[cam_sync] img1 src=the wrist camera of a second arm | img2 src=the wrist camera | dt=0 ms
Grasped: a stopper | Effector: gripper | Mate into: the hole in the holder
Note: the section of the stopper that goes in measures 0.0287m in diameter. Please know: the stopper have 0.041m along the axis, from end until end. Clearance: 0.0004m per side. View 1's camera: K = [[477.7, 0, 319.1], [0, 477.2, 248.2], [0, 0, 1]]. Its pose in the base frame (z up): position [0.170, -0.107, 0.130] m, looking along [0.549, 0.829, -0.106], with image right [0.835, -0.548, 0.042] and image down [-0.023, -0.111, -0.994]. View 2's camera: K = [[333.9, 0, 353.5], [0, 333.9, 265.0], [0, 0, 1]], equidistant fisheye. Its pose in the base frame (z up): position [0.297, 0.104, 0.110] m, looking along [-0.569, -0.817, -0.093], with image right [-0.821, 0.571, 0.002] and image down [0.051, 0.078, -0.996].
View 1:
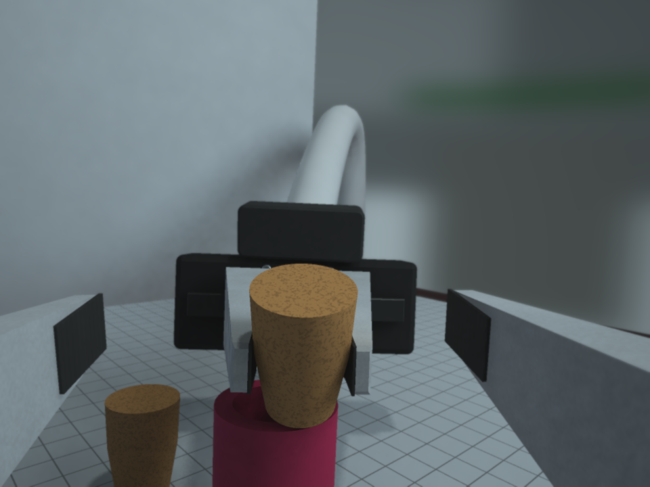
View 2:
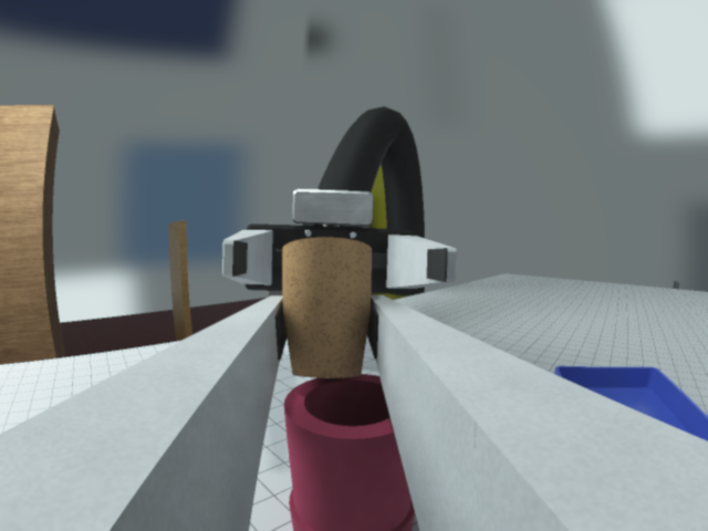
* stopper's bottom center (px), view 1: [300, 401]
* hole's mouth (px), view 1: [276, 401]
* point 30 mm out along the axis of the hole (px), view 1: [279, 315]
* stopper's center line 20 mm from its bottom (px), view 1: [301, 350]
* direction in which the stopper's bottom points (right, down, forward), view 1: [-0.04, 0.91, 0.42]
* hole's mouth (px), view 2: [352, 400]
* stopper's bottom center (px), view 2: [326, 374]
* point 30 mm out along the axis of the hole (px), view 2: [352, 304]
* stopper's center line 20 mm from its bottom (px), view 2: [326, 313]
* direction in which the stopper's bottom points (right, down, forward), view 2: [0.01, 0.97, -0.23]
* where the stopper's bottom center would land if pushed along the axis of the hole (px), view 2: [327, 387]
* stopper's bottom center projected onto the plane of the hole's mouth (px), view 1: [299, 415]
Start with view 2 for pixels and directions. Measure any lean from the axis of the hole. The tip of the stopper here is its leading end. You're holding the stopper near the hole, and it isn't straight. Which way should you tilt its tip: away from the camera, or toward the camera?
away
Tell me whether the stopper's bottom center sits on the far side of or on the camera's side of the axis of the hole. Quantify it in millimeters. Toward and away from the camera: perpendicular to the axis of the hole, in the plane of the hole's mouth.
10 mm to the far side
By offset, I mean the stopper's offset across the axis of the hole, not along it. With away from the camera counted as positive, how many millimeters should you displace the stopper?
-10 mm
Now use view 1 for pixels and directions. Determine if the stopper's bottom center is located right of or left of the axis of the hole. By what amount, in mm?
8 mm right
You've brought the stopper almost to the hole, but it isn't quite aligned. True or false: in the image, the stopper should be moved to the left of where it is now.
True
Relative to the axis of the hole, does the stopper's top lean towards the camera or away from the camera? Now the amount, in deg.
18.6 degrees towards
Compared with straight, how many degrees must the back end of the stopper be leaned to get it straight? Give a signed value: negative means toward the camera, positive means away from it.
+18.6°
